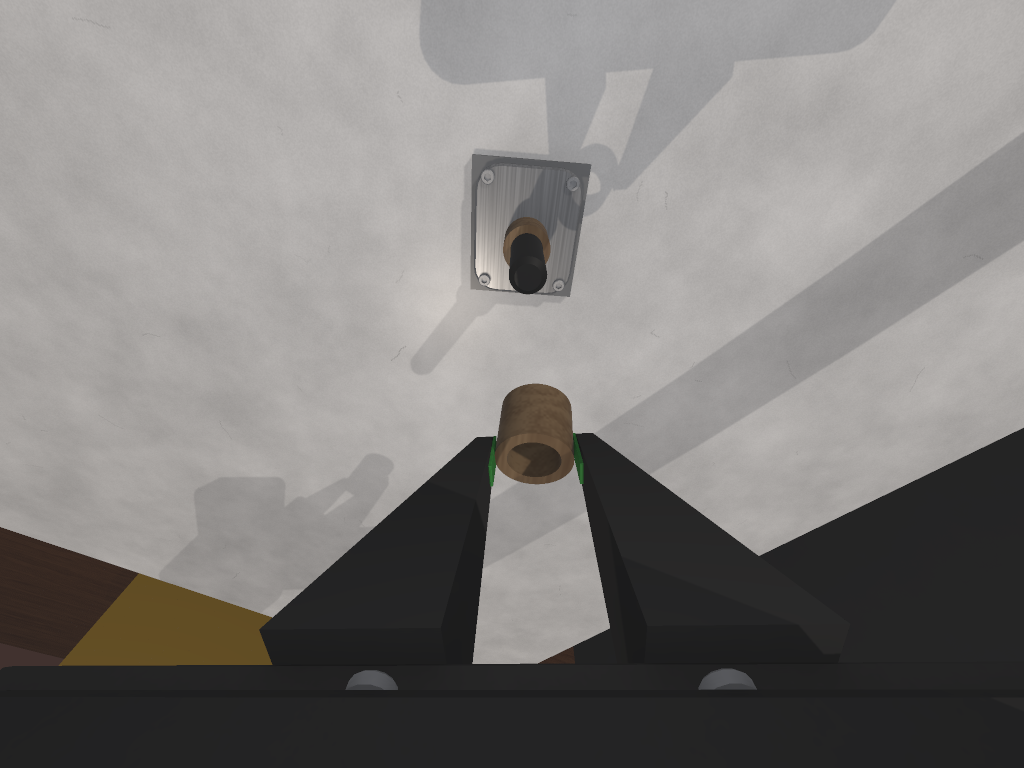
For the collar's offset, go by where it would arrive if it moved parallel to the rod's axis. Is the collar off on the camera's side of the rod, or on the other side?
the other side
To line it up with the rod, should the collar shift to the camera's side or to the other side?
the camera's side
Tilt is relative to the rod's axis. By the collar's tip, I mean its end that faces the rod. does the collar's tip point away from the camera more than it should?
no
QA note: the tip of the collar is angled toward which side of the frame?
Right
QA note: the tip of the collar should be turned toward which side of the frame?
Left
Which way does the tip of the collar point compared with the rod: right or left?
Right
